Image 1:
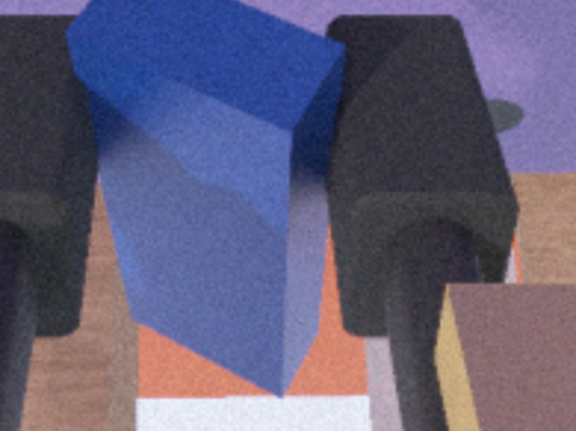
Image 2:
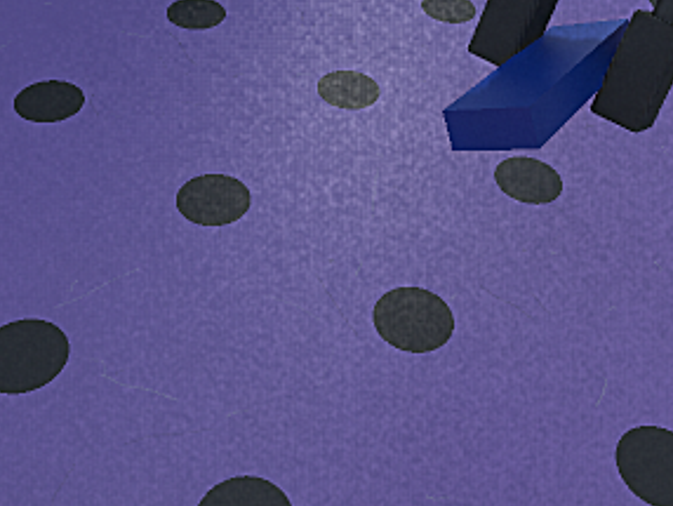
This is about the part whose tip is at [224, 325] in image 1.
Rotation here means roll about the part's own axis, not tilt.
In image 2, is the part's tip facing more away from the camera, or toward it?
toward

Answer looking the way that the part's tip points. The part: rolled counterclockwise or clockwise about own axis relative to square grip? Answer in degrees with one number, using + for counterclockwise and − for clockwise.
-30

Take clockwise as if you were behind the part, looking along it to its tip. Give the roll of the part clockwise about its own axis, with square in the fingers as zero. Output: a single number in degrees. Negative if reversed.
30
